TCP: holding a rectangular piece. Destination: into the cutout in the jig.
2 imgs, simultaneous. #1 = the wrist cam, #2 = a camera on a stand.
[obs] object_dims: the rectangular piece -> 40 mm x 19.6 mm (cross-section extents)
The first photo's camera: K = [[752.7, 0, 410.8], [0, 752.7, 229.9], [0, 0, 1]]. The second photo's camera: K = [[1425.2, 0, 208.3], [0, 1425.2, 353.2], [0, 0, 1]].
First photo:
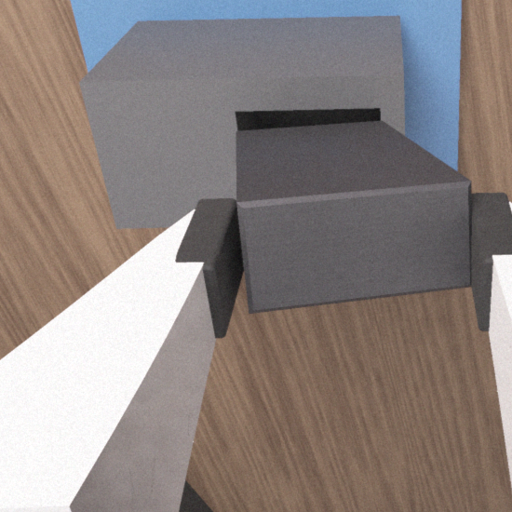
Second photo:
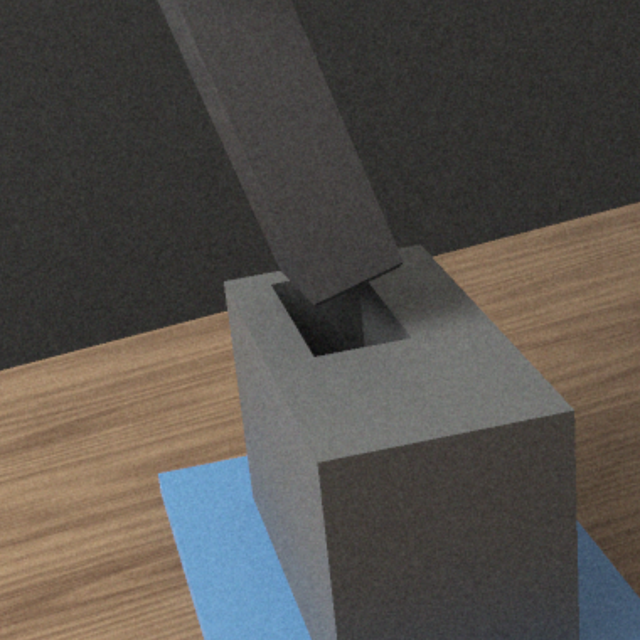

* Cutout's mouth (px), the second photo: (337, 309)
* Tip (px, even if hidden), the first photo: (313, 160)
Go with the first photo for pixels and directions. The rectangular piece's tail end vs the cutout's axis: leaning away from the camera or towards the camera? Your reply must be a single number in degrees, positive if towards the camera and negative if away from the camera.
18
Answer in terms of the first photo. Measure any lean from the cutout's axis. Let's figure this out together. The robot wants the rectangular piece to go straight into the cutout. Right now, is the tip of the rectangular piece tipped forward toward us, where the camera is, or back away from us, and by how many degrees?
Back away from us, 18 degrees.
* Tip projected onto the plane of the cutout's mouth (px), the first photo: (315, 147)
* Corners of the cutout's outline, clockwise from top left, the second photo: (270, 284), (357, 267), (411, 338), (314, 357)
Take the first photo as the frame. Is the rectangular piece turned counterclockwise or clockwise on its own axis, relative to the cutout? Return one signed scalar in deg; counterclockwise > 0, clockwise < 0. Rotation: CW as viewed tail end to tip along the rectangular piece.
0
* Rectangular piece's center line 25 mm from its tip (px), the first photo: (322, 178)
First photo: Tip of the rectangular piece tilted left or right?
Left
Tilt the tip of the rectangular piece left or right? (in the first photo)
Right
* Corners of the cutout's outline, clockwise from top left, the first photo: (234, 111), (380, 108), (382, 172), (244, 175)
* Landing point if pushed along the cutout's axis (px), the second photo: (343, 306)
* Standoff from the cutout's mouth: 8.3 mm
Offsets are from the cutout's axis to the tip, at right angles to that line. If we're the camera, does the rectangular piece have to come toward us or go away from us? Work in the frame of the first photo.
toward us
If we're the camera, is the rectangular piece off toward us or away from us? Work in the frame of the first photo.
away from us
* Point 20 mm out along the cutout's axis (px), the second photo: (328, 221)
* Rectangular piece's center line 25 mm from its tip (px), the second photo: (291, 162)
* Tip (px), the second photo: (339, 270)
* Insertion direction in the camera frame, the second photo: [0.13, 0.90, 0.42]
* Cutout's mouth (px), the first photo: (310, 142)
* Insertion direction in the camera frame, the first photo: [-0.03, -0.52, 0.85]
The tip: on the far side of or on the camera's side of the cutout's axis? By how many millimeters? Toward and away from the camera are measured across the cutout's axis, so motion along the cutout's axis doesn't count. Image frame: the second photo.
1.5 mm to the far side
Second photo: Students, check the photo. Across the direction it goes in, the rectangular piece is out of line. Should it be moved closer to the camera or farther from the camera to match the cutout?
Closer
